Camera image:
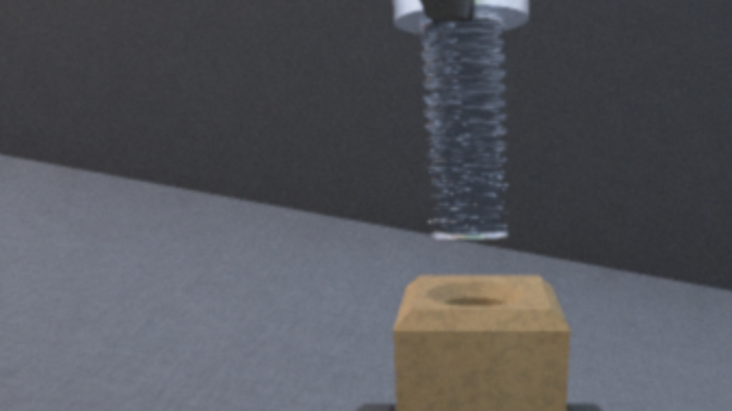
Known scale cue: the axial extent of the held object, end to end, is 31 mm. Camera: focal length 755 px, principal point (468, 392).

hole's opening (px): (475, 293)
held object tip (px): (469, 238)
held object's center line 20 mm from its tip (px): (463, 64)
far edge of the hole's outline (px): (475, 284)
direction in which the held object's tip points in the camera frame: [0.04, 0.97, 0.25]
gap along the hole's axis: 10.9 mm
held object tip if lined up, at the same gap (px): (475, 218)
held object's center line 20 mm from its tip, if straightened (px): (470, 61)
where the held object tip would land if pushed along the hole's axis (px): (469, 323)
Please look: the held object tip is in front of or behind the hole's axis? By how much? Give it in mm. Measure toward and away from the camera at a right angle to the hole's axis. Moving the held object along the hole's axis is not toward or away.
in front, 15.7 mm
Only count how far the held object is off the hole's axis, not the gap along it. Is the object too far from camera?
No
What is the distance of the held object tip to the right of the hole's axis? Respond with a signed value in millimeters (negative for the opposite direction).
-0.8
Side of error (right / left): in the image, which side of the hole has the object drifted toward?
Left
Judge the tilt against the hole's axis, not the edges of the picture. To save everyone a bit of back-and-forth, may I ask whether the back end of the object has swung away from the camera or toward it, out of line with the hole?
Away
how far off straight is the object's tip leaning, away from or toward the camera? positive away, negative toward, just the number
-7°
